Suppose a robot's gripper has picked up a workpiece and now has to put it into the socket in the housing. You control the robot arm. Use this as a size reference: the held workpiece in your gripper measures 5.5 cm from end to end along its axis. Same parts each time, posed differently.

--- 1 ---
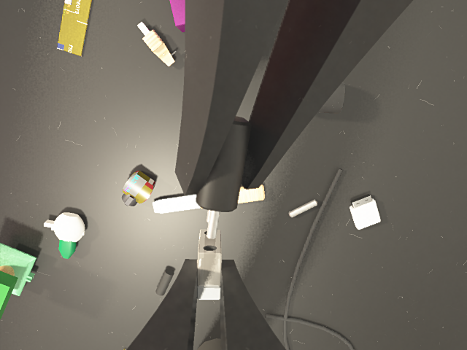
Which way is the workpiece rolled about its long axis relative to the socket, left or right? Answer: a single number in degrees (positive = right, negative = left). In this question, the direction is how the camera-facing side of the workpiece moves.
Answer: 1.5
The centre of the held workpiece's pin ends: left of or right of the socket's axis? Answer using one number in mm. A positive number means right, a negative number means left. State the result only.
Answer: 0.1
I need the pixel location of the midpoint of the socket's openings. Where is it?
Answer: (210, 240)

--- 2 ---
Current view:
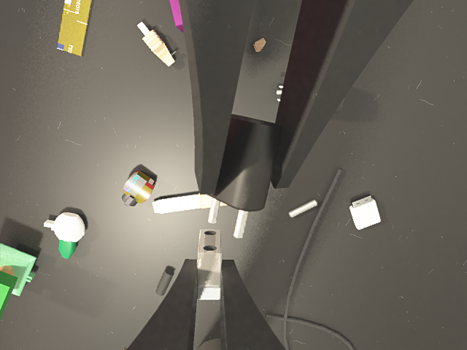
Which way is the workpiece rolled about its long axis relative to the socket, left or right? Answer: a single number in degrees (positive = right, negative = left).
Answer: 41.0
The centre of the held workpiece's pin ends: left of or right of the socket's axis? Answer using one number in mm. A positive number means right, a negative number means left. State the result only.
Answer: 6.8
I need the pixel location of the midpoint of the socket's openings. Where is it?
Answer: (210, 240)

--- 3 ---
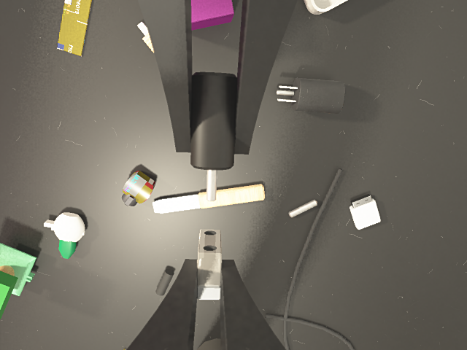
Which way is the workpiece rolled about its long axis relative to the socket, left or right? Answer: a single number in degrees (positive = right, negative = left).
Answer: 0.0
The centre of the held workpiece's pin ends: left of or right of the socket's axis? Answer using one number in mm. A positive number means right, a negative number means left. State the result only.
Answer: 0.0
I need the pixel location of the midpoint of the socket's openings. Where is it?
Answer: (210, 240)

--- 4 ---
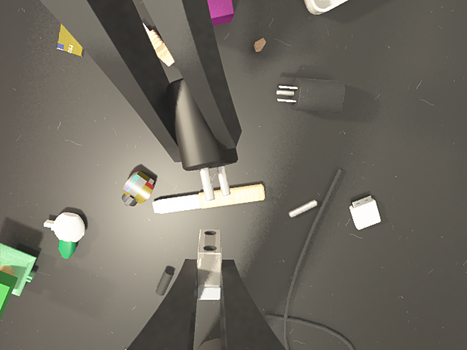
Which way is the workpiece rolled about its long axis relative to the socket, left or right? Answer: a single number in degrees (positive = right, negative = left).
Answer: -23.9
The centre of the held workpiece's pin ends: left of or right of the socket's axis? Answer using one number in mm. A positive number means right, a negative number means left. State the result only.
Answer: 3.7
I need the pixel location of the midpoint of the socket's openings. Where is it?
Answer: (210, 240)

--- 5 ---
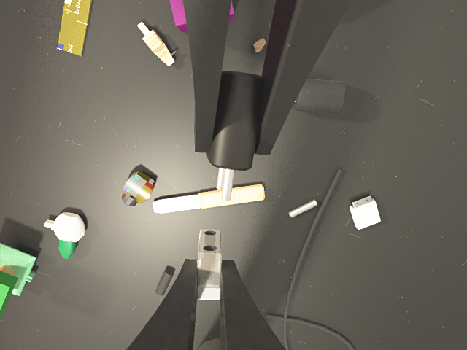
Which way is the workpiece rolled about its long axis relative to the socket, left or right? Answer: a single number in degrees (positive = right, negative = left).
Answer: 5.8
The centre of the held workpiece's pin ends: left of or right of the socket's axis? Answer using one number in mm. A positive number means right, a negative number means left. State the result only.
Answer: 5.5
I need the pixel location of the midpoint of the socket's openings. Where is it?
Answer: (210, 240)

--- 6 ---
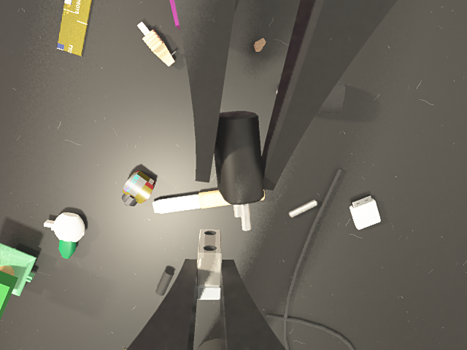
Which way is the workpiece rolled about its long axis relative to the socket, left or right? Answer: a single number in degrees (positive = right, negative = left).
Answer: 8.0
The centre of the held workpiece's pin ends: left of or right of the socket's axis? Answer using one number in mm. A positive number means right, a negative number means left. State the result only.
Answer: 15.8
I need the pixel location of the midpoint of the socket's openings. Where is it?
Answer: (210, 240)
